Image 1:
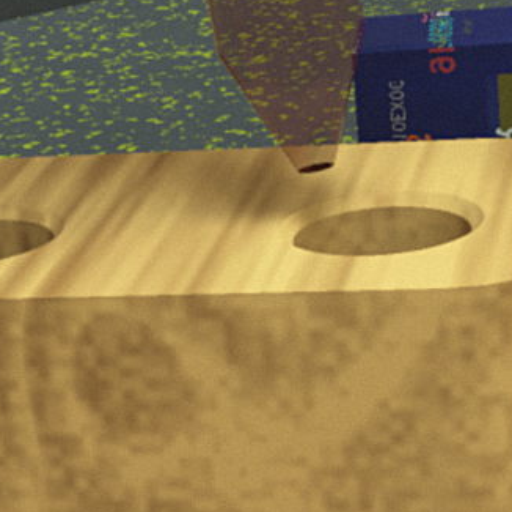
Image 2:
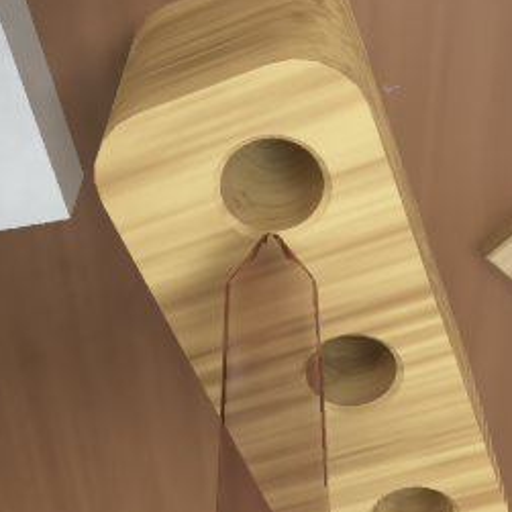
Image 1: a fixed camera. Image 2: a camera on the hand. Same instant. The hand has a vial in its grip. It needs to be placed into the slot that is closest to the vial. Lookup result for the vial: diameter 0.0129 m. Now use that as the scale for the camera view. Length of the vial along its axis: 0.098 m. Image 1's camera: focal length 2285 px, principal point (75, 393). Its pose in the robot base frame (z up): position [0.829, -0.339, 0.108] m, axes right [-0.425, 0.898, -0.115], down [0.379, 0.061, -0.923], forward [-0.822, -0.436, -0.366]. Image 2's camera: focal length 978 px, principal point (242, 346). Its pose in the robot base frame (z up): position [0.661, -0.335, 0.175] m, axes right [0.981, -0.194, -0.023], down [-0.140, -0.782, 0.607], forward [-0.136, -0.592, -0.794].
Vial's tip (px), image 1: (316, 167)
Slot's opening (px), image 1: (380, 222)
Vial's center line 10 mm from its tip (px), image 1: (294, 56)
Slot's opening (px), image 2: (271, 189)
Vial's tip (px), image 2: (271, 241)
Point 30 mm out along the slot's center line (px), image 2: (272, 307)
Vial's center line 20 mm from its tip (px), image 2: (271, 335)
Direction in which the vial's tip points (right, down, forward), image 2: [0.02, -0.70, 0.71]
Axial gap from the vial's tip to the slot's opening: 4.4 mm
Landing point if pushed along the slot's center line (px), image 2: (271, 226)
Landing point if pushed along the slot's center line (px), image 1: (319, 215)
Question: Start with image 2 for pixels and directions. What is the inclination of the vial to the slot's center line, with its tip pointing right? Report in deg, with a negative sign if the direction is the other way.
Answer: 0
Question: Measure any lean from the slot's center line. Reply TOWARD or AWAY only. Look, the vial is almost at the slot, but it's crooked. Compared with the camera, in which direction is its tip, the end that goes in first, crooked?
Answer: TOWARD
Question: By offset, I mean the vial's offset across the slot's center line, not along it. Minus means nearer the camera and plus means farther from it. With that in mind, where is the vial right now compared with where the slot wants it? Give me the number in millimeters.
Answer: +6.1 mm
